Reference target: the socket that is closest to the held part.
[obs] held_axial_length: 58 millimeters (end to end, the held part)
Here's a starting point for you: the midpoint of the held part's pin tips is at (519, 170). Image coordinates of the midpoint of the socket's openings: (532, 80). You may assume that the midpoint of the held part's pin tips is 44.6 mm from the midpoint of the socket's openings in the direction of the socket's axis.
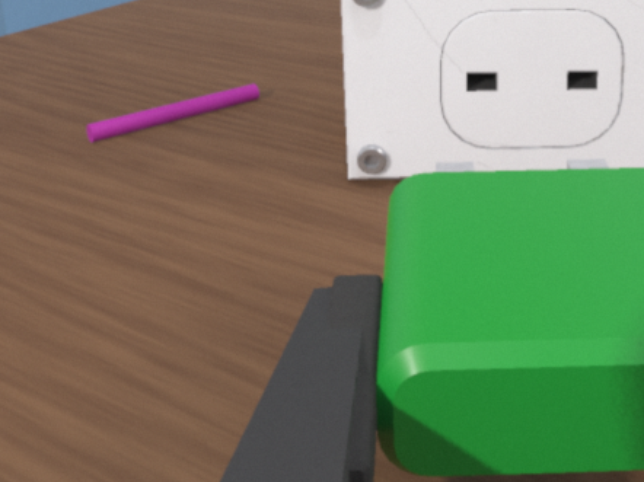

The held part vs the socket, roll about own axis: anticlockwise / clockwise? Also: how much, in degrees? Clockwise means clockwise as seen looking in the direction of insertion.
0 degrees

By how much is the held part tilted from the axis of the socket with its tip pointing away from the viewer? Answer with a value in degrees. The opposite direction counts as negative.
0

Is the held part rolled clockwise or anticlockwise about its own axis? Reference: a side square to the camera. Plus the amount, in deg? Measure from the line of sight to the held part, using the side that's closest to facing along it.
14 degrees clockwise

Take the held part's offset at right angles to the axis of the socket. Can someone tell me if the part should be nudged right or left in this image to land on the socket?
It should be nudged right.

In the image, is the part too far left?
Yes

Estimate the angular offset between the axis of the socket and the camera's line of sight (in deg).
21

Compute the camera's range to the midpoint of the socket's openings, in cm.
18.8 cm

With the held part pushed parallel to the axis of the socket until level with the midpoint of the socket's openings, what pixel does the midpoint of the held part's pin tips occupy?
(496, 81)
